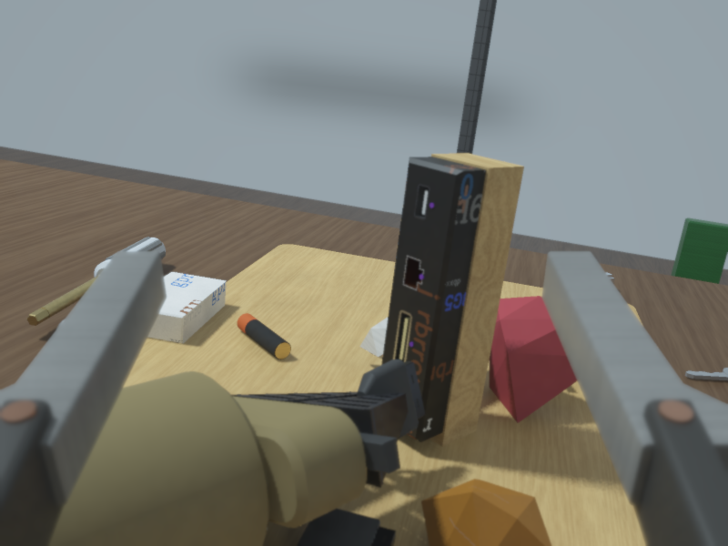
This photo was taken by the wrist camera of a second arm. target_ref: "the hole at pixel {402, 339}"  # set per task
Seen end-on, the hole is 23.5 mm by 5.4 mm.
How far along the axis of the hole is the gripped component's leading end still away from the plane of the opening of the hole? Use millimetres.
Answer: 5.5 mm
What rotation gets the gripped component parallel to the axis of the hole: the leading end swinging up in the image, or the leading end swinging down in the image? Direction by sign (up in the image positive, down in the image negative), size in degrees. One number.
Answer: -6
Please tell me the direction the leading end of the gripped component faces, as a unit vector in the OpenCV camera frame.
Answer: [0.70, -0.24, 0.68]
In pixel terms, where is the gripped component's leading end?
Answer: [415, 388]
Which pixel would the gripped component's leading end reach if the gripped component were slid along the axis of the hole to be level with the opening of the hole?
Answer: [424, 385]
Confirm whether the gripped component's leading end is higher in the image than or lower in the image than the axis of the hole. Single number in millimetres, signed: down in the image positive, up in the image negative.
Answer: 20.7
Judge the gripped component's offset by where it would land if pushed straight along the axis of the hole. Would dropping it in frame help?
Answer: No
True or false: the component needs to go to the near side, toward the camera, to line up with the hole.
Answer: False
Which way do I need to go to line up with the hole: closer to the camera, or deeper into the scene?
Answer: Deeper into the scene.
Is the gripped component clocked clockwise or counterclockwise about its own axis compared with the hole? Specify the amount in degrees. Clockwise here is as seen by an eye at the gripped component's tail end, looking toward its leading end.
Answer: Counterclockwise, 21 deg
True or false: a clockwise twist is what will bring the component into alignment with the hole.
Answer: True
